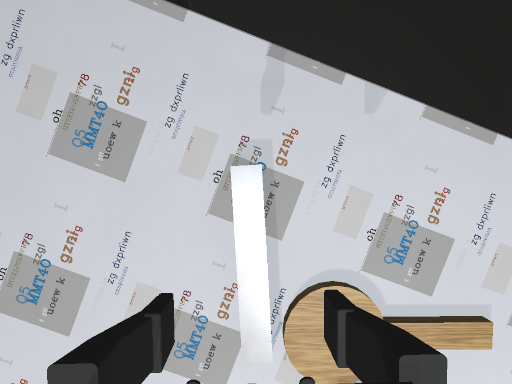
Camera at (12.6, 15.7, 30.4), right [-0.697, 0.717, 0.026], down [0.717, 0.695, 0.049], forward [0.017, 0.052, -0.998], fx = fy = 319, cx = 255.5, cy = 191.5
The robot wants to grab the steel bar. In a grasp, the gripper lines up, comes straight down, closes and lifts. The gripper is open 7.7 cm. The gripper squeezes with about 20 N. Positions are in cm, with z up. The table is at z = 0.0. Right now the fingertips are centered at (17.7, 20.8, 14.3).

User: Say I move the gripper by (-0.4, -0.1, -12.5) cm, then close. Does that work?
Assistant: Yes.

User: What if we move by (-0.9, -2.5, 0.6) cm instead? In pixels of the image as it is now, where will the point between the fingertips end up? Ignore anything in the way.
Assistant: (225, 274)

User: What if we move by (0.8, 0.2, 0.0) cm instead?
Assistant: (240, 330)

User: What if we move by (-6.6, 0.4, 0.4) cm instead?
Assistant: (346, 231)

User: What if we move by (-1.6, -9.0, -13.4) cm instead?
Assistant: (190, 173)
